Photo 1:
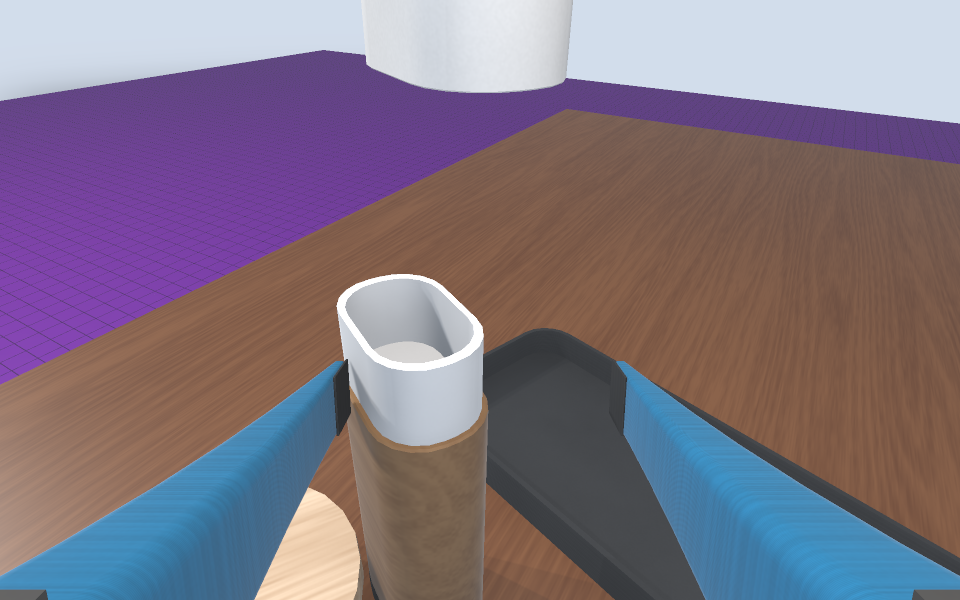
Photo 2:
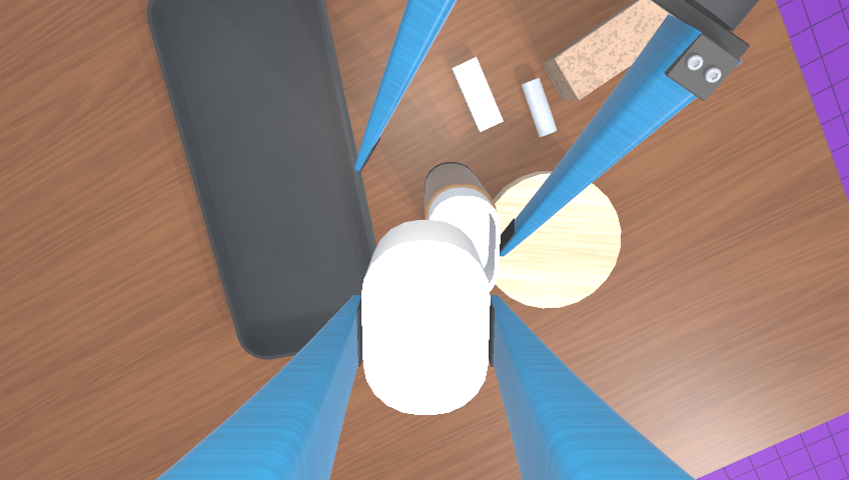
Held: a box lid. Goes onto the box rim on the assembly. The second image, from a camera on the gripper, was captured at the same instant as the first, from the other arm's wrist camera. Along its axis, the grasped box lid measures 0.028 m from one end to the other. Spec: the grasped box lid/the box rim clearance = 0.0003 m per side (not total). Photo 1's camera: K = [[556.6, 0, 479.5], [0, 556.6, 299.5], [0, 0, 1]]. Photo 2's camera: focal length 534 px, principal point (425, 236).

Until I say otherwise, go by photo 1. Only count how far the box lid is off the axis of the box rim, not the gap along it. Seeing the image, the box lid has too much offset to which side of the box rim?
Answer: The right

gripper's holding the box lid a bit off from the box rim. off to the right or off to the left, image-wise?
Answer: to the right

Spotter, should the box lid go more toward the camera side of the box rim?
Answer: Yes

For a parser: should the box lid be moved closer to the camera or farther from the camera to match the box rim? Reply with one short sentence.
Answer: It should be moved closer to the camera.
